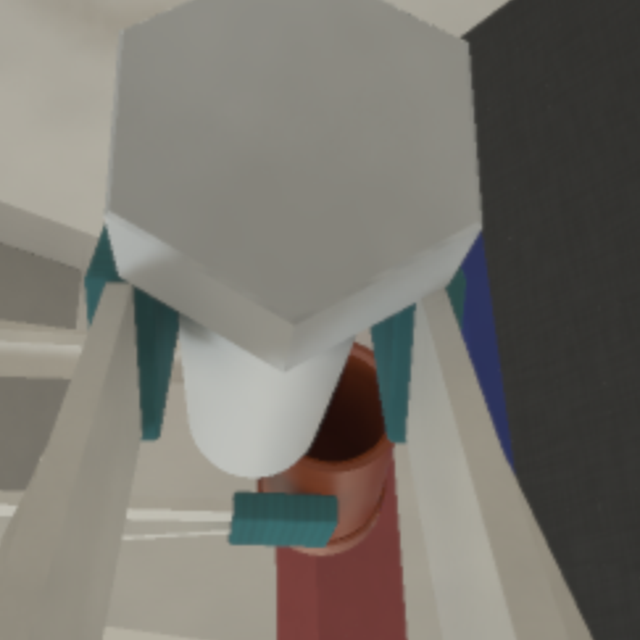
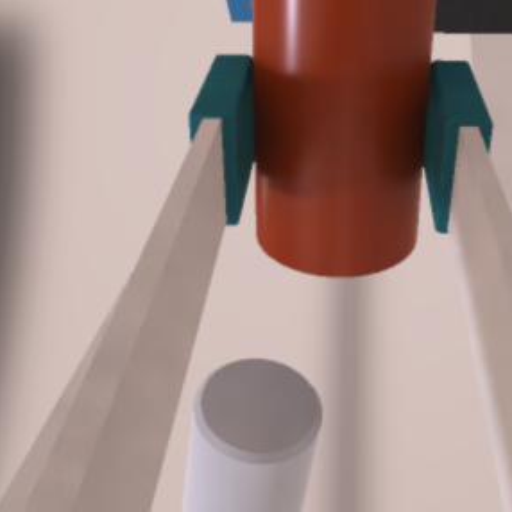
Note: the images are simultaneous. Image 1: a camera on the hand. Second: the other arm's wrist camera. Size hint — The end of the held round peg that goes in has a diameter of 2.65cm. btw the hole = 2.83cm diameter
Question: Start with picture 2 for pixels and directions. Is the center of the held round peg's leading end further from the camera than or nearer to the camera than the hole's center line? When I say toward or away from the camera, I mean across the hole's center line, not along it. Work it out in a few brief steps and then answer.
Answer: Picture 2: tip at (259, 402), hole at (336, 230)
Picture 1: tip at (253, 413), hole at (331, 402)
Let g be the gap along the axis, d the offset away from picture 2's camera, and s the offset to the right in picture 2
s ≈ -15.7 mm
In picture 2 it looks 35.1 mm out along the axis: 0.86 g - 0.52 d - 0.03 s = 35.1
In picture 1 it looks -15.5 mm across the axis (right is positive): 1.0 d - 0.09 s = -15.5
Solving: g = 30.0 mm, d = -16.9 mm
So: Nearer
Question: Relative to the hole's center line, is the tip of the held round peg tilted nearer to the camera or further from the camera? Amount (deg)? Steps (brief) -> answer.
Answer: Tip at (259, 402)
20 mm back along its center line: (248, 469)
If it were straight, that would be at (260, 474)
The difference has a component of 4.7 px further from the camera
At about 3.98 px/mm, that's 4.7 / 3.98 = 1.2 mm
Its tail end leans asin(1.2 / 20) = 3° that way, so its tip points nearer to the camera
So: 3° nearer
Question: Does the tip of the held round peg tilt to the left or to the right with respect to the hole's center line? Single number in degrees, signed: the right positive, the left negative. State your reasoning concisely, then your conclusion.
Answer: Tip at (259, 402)
20 mm back along its center line: (248, 469)
If it were straight, that would be at (260, 474)
The difference has a component of 12.5 px to the left
At about 4.66 px/mm, that's 12.5 / 4.66 = 2.7 mm
Its tail end leans asin(2.7 / 20) = 8° that way, so its tip points to the right
So: 8
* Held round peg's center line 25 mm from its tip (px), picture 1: (257, 381)
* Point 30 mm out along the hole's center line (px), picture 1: (339, 349)
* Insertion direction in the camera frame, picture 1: [0.01, 0.51, 0.86]
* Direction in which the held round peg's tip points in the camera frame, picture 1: [-0.04, 0.39, 0.92]
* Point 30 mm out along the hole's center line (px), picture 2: (333, 344)
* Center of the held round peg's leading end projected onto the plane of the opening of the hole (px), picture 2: (257, 277)
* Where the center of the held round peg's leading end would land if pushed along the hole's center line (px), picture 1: (255, 461)
